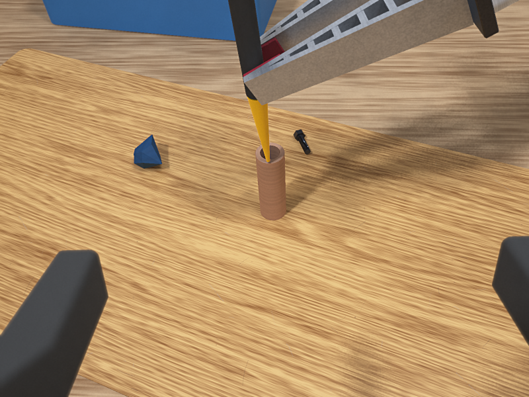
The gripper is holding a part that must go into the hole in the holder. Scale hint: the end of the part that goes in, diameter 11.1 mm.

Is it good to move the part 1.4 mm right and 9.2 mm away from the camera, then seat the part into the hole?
Not yet. Swing the part's rear end 4° right and 3° away from the camera, pivoting on its tip. Then make that move, and push it straight in.
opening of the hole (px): (269, 152)
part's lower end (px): (268, 160)
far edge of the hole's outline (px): (269, 145)
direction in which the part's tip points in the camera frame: [0.11, 0.59, 0.80]
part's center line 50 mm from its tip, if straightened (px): (264, 95)
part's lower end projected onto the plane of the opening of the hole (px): (268, 163)
